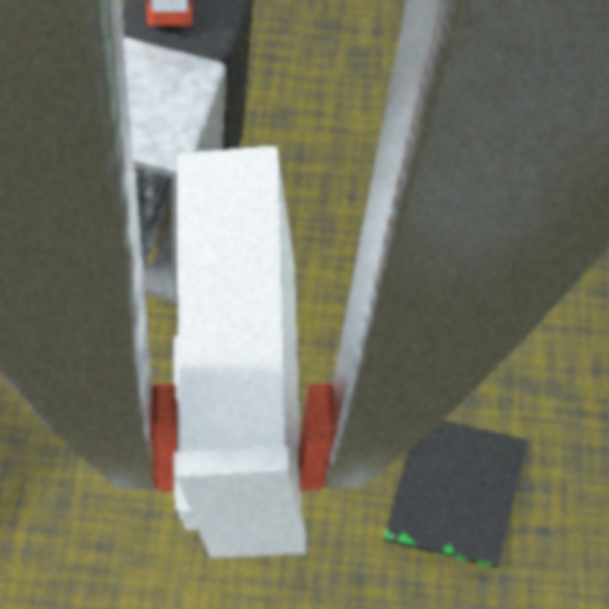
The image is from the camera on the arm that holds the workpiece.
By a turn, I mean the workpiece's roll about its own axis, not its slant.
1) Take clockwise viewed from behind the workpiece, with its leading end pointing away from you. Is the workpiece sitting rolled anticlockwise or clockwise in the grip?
anticlockwise

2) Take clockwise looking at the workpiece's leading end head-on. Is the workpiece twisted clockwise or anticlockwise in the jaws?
clockwise

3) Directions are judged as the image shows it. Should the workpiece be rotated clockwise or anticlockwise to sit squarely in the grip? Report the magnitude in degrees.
7° clockwise
